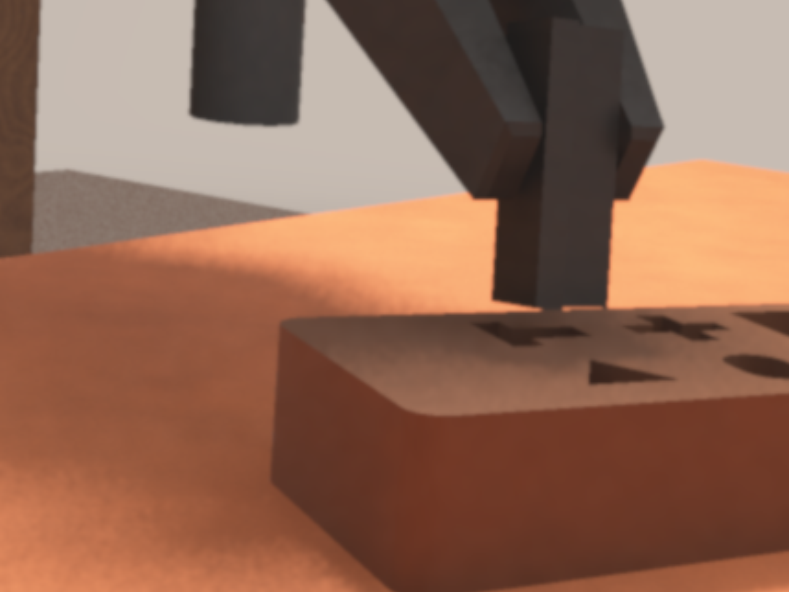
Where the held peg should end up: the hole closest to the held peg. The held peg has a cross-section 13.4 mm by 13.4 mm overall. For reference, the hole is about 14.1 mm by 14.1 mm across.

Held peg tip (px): (556, 306)
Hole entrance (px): (537, 332)
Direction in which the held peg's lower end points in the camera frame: [-0.06, 1.00, 0.03]
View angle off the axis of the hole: 77 degrees
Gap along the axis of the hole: 3.8 mm
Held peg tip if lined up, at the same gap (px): (539, 306)
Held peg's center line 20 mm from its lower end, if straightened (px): (568, 163)
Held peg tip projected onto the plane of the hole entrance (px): (553, 332)
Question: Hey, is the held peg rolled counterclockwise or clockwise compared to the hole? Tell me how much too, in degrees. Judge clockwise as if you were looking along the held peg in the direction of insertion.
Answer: 0 degrees
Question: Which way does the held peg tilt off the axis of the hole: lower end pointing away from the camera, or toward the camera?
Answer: Toward
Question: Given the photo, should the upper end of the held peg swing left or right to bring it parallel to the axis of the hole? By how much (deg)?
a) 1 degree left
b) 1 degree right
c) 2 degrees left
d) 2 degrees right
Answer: d
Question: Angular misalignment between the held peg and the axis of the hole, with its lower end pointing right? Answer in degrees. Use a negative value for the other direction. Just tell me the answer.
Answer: 2
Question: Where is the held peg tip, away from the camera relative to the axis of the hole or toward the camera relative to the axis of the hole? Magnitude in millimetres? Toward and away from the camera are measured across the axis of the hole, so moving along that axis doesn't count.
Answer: 1.2 mm away
